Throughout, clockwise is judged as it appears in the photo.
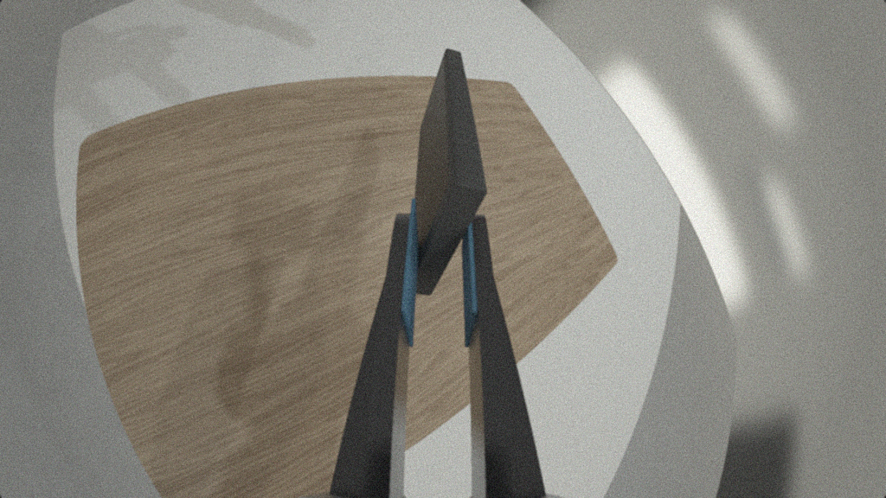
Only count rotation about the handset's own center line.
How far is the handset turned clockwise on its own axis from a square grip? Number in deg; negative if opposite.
+16
